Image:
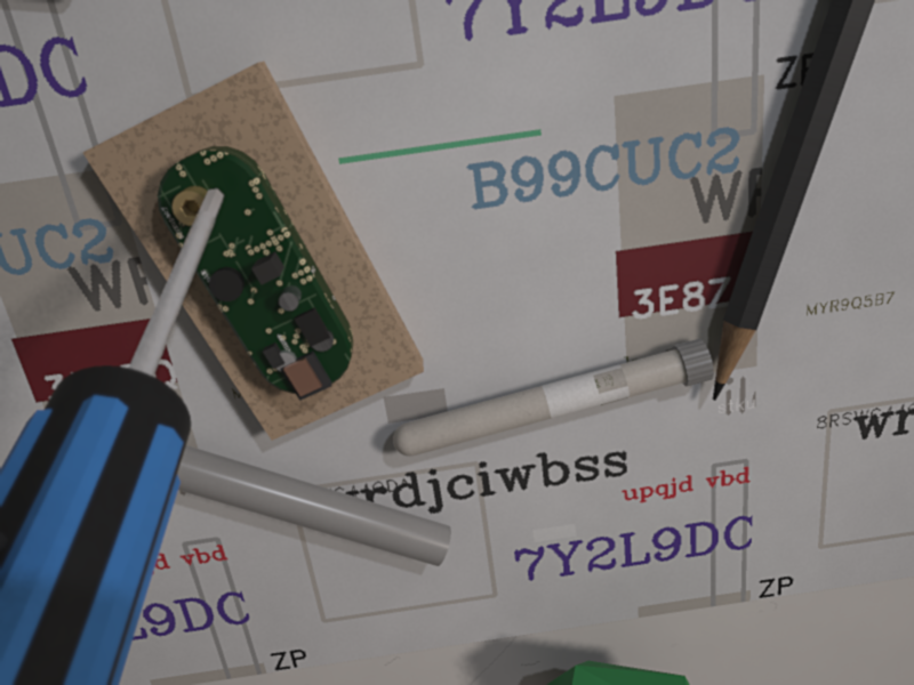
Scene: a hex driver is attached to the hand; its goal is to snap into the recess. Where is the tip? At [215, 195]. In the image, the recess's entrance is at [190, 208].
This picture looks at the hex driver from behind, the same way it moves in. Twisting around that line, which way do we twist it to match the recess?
Clockwise.
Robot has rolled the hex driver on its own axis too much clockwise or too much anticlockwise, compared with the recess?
anticlockwise
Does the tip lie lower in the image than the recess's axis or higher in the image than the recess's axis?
higher
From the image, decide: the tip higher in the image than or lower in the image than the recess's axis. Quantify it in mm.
3.1 mm higher
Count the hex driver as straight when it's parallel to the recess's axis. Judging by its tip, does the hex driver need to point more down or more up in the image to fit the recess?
down
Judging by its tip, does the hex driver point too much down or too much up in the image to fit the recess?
up
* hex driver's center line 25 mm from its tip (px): [188, 259]
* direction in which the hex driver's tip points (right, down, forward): [-0.06, -0.62, 0.79]
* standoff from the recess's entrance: 2.5 mm
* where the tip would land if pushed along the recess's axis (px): [218, 193]
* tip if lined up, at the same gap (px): [187, 211]
